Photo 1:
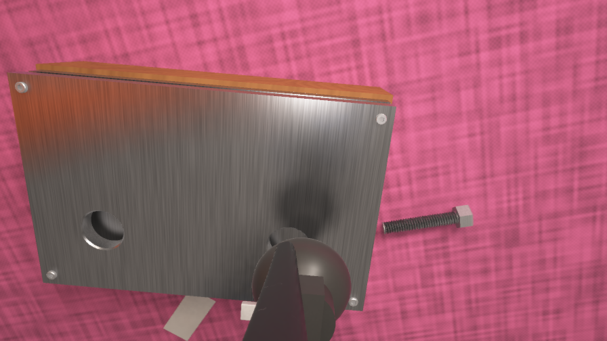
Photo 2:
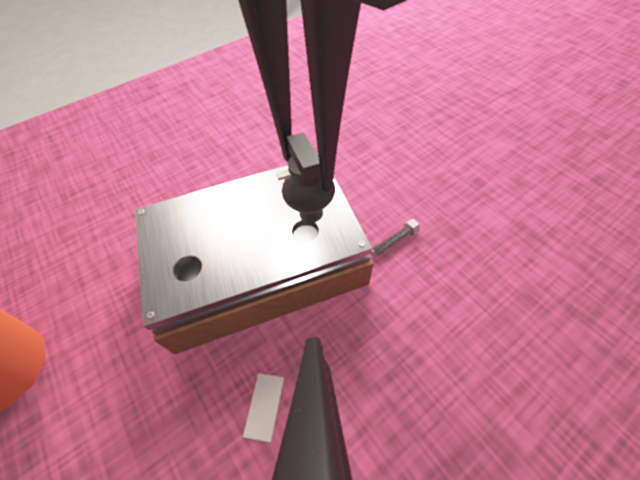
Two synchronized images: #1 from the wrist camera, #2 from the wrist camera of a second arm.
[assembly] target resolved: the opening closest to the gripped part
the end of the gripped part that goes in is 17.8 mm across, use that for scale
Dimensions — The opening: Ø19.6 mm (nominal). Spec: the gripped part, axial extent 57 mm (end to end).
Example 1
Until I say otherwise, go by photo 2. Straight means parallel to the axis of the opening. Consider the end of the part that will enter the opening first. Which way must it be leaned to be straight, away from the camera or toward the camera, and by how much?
Away from the camera, 6.0°

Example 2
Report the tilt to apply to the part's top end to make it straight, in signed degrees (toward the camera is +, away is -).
+6.0°

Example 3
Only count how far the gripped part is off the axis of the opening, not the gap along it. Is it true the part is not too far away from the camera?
No

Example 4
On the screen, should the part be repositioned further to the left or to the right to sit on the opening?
It should be repositioned further to the left.

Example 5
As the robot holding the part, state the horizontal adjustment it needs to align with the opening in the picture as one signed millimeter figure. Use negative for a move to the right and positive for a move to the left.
+6 mm
